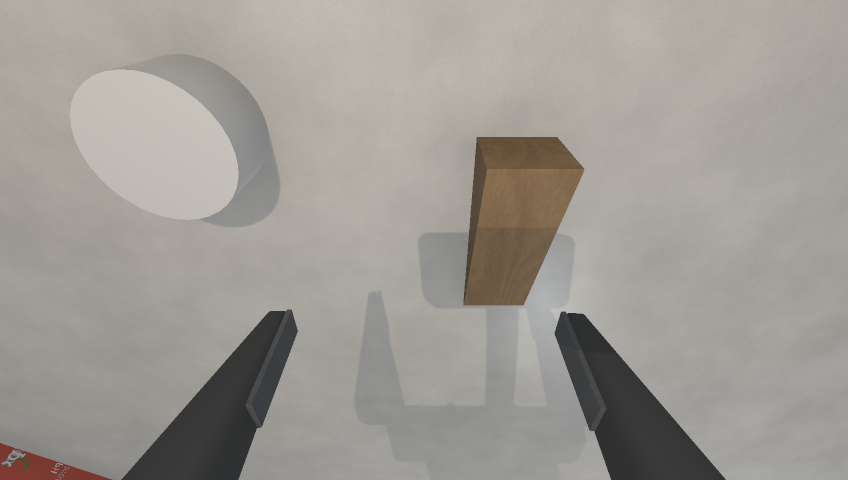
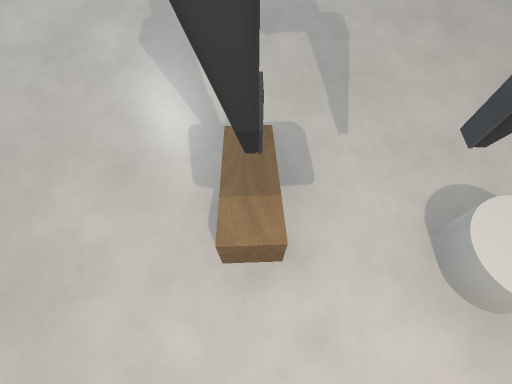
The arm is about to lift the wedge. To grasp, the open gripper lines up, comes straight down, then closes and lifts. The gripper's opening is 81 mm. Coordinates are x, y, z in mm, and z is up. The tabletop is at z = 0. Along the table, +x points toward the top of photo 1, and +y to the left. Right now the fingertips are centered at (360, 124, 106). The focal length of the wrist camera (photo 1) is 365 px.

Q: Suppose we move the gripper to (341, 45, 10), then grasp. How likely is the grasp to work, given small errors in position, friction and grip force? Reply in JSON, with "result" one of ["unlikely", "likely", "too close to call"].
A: {"result": "unlikely"}
